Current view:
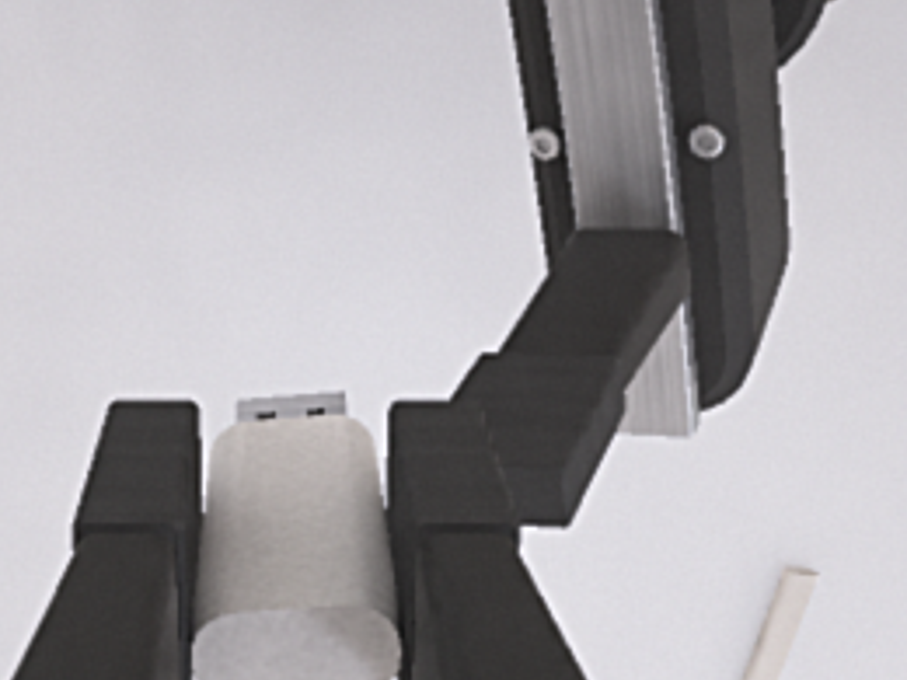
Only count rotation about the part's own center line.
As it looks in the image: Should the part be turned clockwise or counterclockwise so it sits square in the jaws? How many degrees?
5 degrees clockwise
